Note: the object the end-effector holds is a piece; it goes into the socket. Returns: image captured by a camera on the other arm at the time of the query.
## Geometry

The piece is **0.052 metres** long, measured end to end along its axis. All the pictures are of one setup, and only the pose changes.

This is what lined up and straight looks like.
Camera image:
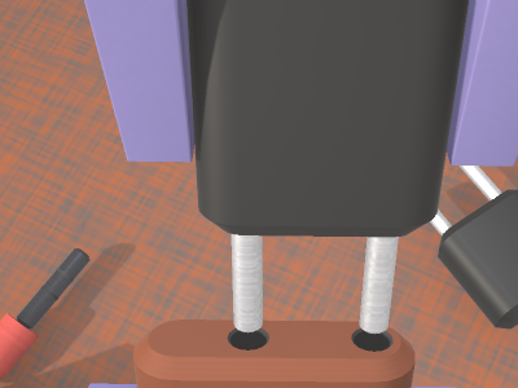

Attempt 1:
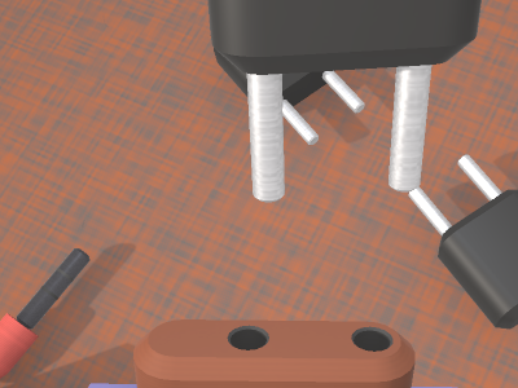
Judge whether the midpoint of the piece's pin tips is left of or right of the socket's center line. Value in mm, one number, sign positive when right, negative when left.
2.7
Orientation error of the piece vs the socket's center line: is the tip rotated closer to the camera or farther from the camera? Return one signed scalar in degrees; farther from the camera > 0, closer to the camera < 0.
2
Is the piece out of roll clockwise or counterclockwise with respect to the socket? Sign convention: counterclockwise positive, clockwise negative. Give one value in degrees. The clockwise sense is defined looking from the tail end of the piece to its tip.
7
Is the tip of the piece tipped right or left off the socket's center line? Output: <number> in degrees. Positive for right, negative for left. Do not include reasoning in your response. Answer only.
2
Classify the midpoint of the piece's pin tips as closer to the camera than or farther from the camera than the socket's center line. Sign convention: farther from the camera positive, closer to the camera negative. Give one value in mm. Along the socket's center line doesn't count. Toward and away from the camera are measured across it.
3.2
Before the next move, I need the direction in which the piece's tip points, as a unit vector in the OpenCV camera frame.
[0.02, 0.81, 0.58]

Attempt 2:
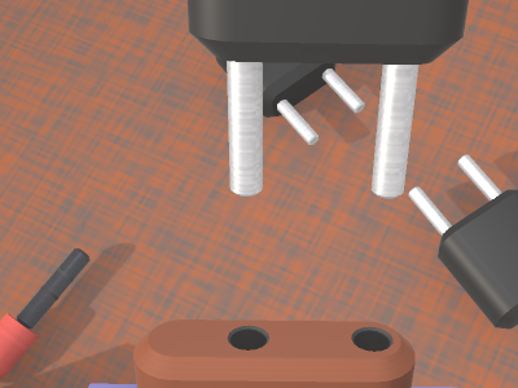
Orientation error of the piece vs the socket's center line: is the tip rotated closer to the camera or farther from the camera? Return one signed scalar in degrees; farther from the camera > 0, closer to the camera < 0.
0
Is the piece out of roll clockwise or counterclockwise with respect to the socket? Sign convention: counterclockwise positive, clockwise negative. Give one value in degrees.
0
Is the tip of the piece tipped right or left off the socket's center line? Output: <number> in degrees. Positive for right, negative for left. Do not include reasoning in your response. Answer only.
0
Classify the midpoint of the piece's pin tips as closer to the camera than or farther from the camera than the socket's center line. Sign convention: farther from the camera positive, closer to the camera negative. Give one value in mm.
0.3
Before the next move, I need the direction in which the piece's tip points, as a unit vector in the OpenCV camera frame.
[-0.02, 0.83, 0.56]

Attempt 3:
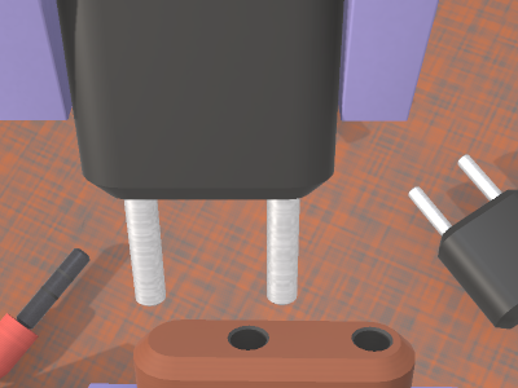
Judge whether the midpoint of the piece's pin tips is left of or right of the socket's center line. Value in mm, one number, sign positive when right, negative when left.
-14.0
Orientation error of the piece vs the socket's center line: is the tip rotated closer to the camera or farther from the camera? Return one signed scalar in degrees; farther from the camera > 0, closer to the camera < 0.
0
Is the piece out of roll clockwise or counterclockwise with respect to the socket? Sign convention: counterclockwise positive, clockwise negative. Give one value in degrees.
2
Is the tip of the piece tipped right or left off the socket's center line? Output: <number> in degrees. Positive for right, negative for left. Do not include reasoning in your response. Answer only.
0
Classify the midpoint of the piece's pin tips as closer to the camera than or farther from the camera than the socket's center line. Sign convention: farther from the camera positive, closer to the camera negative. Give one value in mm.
-1.0
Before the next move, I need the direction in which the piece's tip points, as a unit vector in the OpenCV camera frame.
[-0.02, 0.83, 0.56]

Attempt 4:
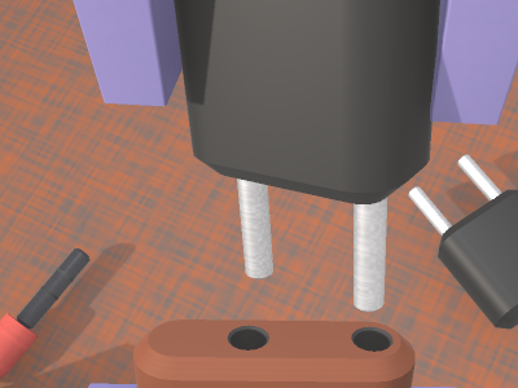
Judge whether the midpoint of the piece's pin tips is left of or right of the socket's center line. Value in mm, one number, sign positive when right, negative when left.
-0.1
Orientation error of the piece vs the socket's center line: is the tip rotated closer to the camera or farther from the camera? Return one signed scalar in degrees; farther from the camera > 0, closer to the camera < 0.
0
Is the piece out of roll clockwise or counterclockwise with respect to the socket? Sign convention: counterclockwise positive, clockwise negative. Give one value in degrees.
-33
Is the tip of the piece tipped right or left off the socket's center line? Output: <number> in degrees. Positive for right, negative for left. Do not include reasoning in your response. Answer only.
4
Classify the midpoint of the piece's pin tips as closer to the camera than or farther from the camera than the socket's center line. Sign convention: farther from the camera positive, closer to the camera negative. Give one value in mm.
2.3
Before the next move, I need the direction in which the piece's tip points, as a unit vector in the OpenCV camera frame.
[0.05, 0.83, 0.55]

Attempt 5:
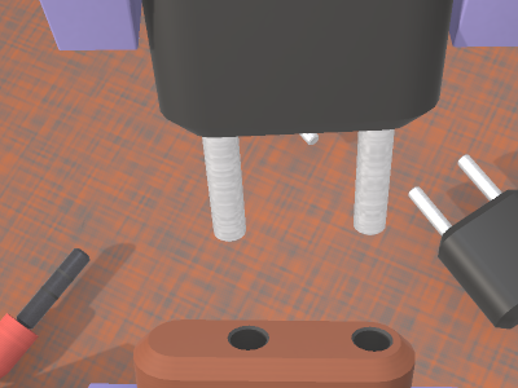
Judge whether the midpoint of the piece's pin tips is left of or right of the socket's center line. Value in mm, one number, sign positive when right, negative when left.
-2.1
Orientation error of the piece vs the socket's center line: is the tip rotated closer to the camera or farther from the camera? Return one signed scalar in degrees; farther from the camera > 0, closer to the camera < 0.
12
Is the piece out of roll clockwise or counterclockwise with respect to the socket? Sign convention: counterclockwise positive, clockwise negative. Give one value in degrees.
2
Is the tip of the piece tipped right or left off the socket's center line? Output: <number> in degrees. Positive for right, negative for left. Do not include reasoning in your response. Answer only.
2
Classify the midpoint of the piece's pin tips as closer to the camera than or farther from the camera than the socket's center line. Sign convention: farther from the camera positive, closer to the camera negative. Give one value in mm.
-1.7
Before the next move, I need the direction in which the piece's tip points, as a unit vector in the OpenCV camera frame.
[0.03, 0.70, 0.71]

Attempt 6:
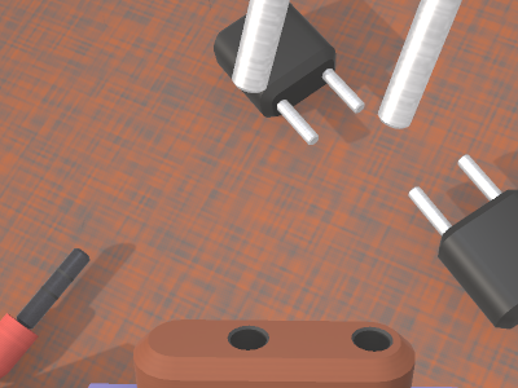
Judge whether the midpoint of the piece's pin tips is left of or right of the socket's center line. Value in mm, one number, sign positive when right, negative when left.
0.1
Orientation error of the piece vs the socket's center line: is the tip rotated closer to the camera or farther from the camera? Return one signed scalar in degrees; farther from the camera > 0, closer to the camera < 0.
6
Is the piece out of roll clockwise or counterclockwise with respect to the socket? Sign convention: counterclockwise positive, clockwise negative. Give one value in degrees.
2
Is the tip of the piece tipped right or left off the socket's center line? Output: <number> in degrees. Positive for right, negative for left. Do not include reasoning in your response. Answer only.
-15
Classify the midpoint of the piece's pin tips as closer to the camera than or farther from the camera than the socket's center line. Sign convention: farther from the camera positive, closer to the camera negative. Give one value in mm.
0.5
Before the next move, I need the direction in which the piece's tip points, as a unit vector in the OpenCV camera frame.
[-0.26, 0.73, 0.63]

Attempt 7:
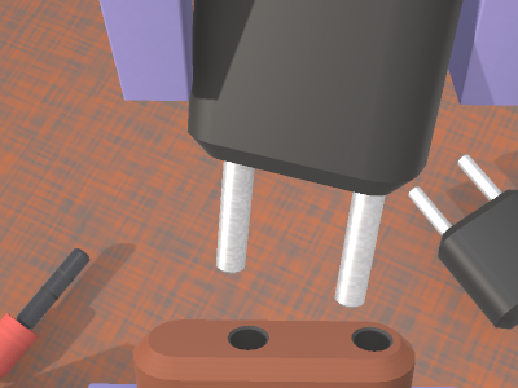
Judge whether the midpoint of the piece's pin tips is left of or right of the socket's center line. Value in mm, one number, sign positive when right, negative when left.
-3.6
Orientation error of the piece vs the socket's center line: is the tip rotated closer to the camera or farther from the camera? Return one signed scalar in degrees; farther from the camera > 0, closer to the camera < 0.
-4
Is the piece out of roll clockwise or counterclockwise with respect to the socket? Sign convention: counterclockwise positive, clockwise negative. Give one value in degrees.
-22
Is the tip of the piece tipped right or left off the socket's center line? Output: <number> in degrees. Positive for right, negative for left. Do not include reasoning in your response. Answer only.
-6
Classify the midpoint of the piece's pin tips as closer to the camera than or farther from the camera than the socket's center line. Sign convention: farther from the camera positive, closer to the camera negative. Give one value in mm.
1.5
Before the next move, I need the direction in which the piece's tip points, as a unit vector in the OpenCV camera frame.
[-0.11, 0.86, 0.50]
